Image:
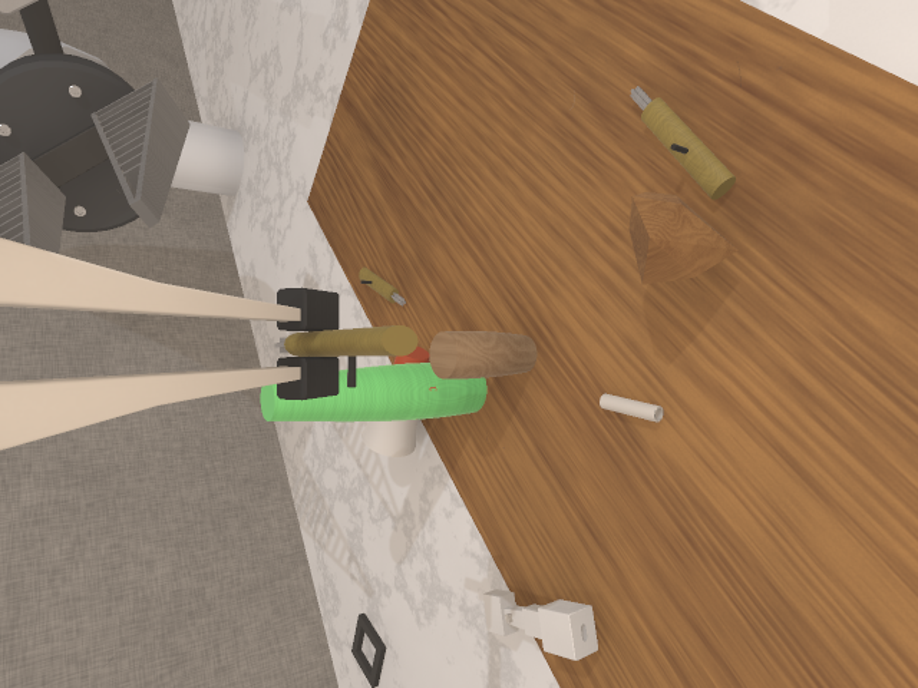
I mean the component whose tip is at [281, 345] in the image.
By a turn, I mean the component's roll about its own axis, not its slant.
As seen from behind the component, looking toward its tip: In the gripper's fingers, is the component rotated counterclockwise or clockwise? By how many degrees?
1.8° clockwise
